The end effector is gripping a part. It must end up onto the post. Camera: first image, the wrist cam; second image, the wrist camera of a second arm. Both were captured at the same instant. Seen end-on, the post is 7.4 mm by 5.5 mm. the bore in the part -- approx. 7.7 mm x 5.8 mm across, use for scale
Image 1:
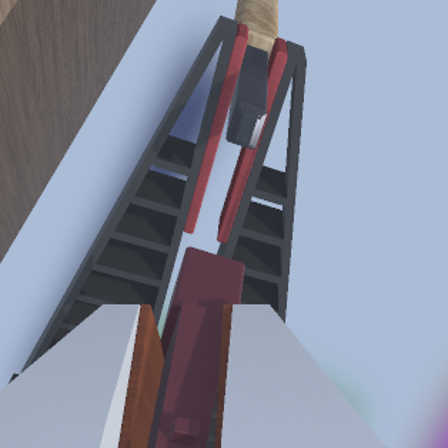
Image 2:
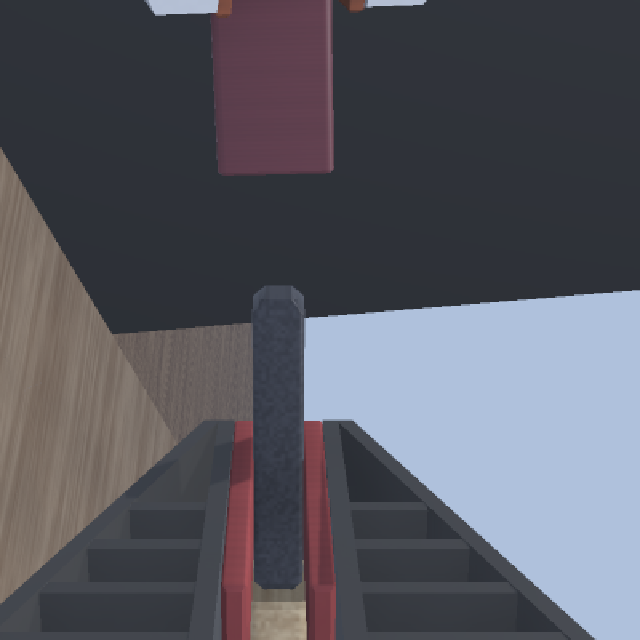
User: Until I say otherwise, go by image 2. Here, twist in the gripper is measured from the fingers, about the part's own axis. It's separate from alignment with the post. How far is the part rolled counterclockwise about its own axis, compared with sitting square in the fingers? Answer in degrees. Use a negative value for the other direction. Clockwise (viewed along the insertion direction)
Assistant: -19.7

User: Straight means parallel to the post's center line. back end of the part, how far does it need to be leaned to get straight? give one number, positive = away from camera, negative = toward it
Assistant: +1.6°

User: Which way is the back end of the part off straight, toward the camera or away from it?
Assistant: Toward the camera, by 1.6°.

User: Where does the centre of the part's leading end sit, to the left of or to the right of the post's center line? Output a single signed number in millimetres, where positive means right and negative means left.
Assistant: -0.1

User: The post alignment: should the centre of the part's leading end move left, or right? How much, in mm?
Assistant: right, 0.1 mm

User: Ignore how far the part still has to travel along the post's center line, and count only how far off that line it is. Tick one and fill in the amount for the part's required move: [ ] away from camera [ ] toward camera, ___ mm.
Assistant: Away from camera, 19.3 mm

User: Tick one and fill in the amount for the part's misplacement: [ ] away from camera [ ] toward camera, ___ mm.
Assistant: Toward camera, 19.3 mm

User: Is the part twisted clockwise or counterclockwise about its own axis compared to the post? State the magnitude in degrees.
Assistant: clockwise, 0.8 degrees
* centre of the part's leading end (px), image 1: (207, 280)
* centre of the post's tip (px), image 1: (245, 129)
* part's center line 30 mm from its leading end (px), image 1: (180, 419)
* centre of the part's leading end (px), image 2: (276, 158)
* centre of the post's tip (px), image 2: (278, 292)
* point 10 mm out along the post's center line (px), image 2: (278, 199)
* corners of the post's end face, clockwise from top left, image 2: (260, 284), (296, 284), (296, 300), (260, 300)
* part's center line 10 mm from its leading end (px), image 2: (273, 43)
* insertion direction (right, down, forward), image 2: [0.00, 0.93, 0.36]
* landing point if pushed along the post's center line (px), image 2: (276, 354)
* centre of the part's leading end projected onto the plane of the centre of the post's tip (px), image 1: (215, 223)
